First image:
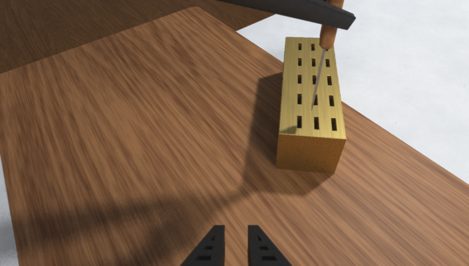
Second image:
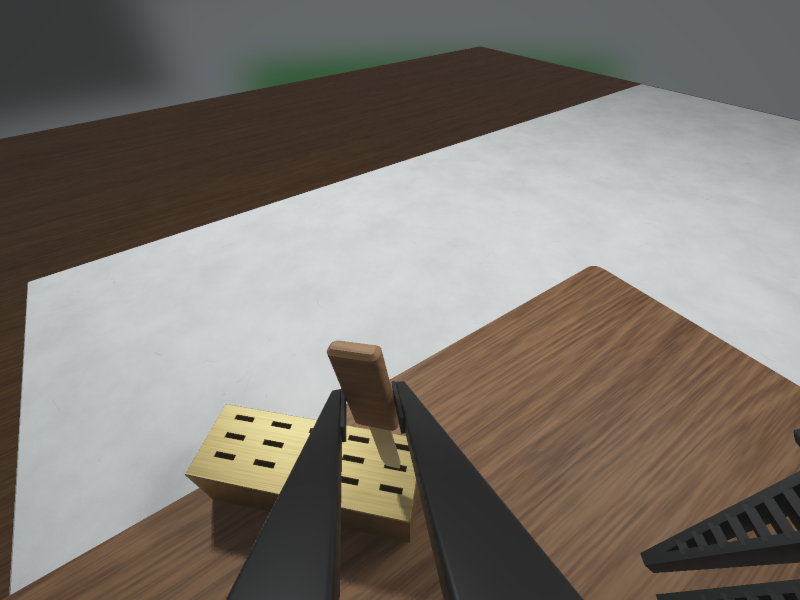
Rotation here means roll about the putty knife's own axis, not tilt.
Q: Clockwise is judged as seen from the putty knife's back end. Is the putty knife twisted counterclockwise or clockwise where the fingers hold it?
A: clockwise
